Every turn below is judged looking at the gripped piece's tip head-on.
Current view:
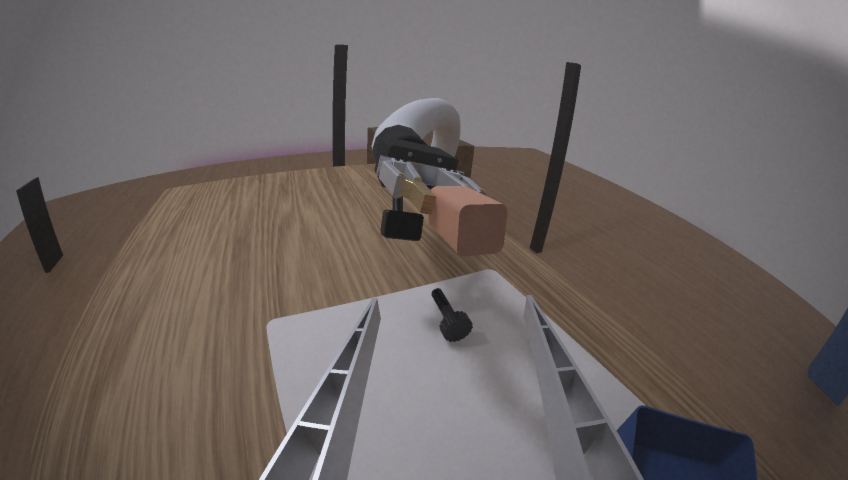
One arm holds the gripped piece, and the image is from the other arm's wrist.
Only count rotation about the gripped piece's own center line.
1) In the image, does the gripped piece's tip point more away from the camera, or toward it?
Toward
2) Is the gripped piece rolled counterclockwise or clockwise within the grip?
Counterclockwise
